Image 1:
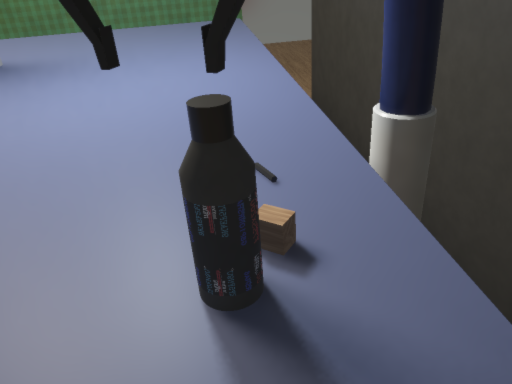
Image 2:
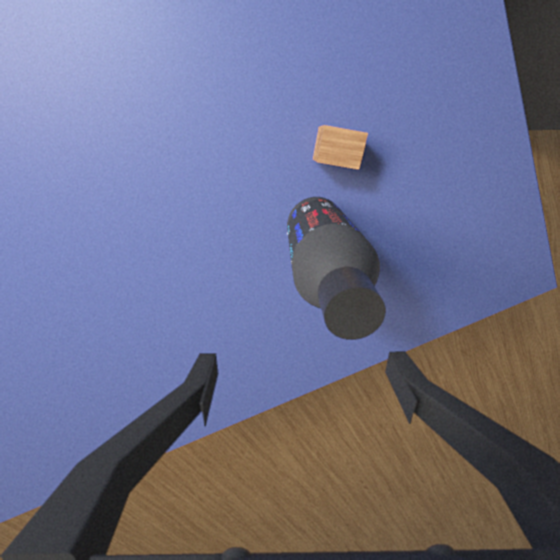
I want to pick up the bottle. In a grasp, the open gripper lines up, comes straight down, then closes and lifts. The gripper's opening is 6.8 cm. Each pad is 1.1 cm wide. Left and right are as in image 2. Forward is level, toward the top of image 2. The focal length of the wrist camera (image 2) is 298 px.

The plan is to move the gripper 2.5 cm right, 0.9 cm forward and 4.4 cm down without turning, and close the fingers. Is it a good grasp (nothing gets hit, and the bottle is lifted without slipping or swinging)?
Yes

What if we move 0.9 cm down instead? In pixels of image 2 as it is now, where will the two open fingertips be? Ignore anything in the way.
[221, 348] and [379, 347]

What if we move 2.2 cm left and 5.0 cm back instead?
[181, 446] and [325, 444]

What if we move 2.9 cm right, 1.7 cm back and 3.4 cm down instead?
[287, 344] and [414, 342]

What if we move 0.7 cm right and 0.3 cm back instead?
[236, 369] and [403, 367]

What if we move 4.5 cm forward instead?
[205, 257] and [407, 256]

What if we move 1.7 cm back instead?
[221, 395] and [380, 393]

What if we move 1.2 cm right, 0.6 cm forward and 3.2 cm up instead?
[237, 420] and [465, 418]

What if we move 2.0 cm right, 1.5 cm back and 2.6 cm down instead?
[270, 351] and [405, 350]
